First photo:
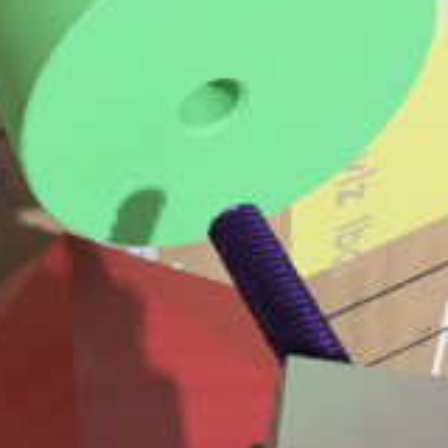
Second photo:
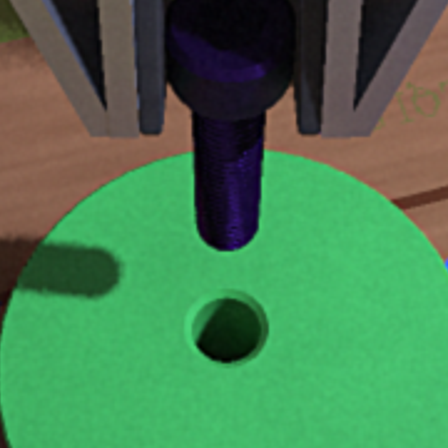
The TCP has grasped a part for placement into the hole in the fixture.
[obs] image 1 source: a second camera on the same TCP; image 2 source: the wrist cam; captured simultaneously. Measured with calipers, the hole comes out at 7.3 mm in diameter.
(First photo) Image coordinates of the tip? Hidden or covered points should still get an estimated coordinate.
(233, 222)

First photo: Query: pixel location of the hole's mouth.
(212, 108)

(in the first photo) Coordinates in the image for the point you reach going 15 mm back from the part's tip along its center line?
(302, 341)

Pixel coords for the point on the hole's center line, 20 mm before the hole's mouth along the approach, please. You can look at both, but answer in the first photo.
(296, 247)

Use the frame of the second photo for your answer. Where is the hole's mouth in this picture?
(226, 327)

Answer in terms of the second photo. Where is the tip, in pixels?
(227, 223)

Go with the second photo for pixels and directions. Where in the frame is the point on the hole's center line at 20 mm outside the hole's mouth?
(226, 250)

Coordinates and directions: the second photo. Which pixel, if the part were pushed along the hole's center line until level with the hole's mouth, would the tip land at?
(227, 285)

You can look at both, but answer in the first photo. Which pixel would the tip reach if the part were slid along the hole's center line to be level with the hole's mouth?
(172, 115)

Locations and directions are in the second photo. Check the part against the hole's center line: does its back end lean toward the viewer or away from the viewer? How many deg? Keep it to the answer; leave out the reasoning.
0 deg

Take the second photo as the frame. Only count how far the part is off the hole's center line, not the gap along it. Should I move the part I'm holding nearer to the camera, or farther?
I should move it nearer.

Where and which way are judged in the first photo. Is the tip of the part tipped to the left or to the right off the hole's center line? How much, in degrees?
0 deg
